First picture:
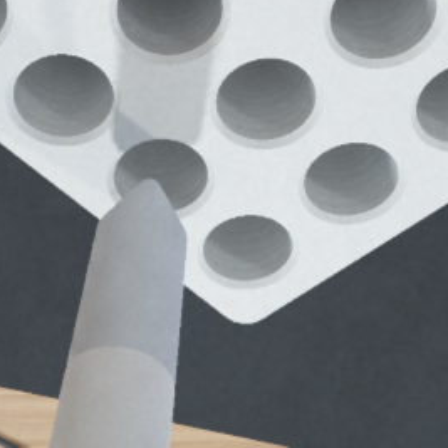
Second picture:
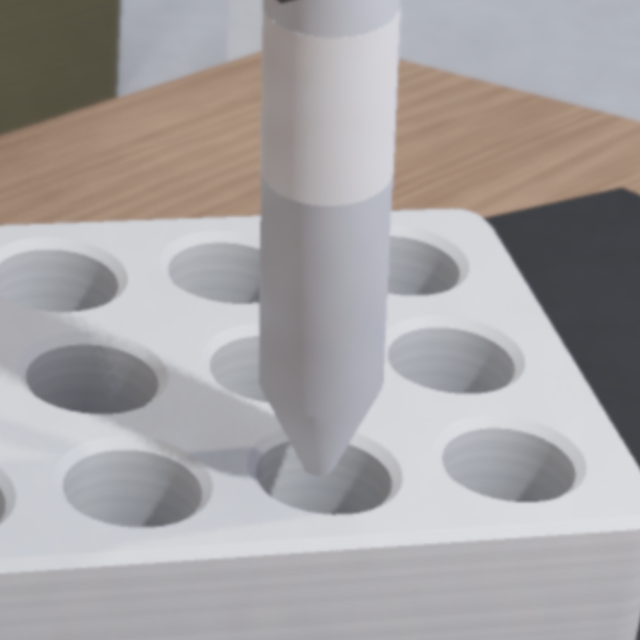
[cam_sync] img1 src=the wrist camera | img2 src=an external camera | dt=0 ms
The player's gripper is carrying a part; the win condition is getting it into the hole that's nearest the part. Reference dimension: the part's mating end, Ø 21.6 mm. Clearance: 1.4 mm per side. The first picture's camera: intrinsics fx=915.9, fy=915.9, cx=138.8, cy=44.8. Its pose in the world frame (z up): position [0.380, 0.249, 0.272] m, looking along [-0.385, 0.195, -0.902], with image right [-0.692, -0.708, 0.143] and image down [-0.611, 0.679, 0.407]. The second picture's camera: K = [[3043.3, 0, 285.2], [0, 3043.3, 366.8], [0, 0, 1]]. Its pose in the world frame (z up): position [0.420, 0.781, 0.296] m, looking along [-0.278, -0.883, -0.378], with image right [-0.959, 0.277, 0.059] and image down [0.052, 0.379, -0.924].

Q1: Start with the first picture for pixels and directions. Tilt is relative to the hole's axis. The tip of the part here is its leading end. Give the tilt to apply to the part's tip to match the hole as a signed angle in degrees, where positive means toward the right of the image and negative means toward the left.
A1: -6.5°

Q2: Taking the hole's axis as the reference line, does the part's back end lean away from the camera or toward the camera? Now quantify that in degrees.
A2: 2.8° toward

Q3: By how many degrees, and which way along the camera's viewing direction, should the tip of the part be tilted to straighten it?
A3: 2.8° toward the camera

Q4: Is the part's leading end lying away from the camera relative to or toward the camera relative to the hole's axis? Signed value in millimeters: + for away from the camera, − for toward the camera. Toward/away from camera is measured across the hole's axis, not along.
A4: -0.1
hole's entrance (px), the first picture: (161, 181)
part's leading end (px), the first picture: (149, 187)
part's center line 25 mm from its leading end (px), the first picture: (139, 254)
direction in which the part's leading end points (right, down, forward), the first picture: [0.10, -0.48, 0.87]
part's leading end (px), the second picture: (318, 466)
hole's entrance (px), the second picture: (325, 469)
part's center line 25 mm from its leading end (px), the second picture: (321, 352)
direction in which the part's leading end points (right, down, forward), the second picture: [-0.01, 0.80, 0.60]
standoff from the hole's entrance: 2.4 mm
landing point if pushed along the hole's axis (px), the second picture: (317, 477)
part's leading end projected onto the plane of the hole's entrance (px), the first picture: (149, 181)
